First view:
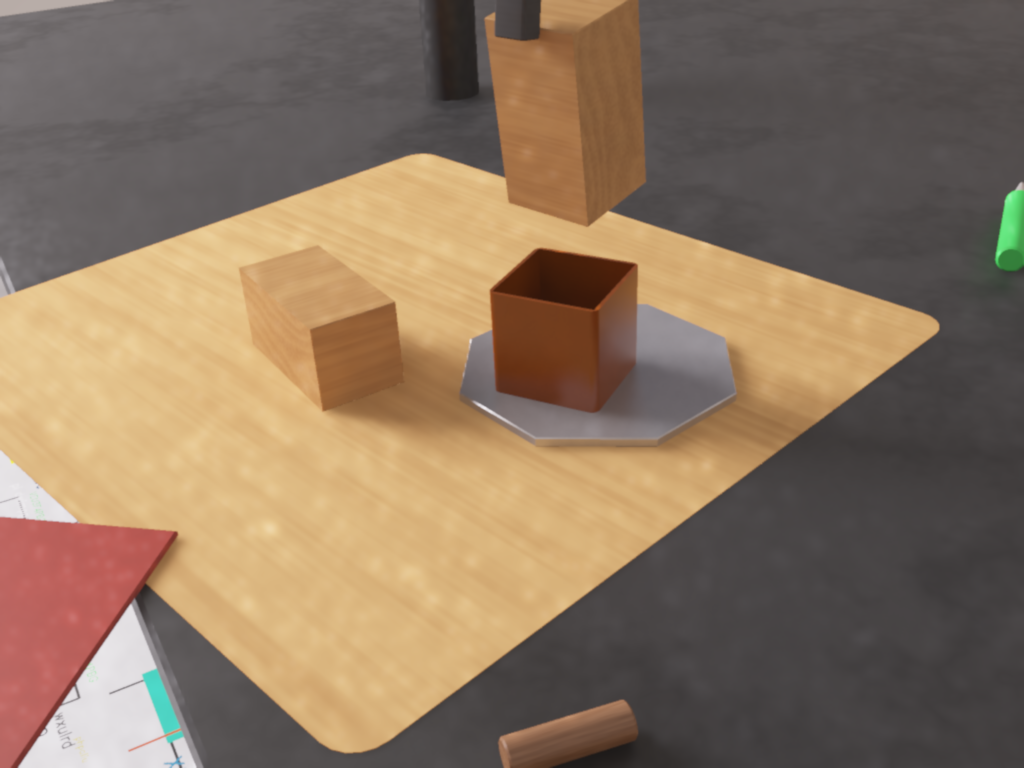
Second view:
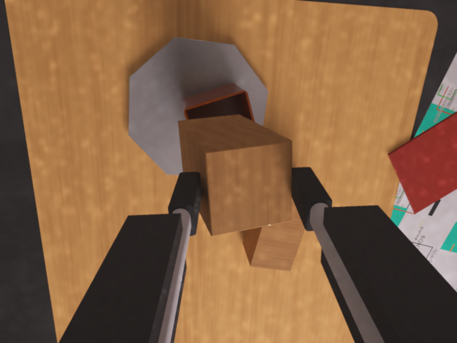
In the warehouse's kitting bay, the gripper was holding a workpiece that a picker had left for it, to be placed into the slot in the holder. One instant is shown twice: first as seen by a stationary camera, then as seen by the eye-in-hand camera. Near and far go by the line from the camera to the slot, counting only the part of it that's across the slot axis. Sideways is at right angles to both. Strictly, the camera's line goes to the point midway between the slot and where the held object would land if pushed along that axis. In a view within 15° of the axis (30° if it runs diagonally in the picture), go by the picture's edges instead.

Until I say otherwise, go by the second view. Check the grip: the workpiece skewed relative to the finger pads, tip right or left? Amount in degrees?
Left, 16°
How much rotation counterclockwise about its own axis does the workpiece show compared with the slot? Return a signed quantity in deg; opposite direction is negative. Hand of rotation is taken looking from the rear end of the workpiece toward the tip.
-13
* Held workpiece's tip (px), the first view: (577, 193)
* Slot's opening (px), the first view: (564, 277)
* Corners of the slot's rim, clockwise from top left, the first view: (491, 291), (539, 248), (635, 264), (594, 310)
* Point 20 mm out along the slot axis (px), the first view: (563, 230)
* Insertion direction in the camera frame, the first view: [0.04, 0.85, 0.52]
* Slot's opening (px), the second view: (223, 130)
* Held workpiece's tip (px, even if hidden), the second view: (211, 147)
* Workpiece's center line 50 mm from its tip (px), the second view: (235, 172)
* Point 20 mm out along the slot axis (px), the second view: (227, 137)
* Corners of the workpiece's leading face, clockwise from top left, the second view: (178, 121), (238, 115), (240, 171), (184, 179)
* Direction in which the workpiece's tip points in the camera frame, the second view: [-0.28, -0.30, 0.91]
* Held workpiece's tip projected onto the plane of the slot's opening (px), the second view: (206, 135)
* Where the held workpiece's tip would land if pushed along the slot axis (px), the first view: (578, 265)
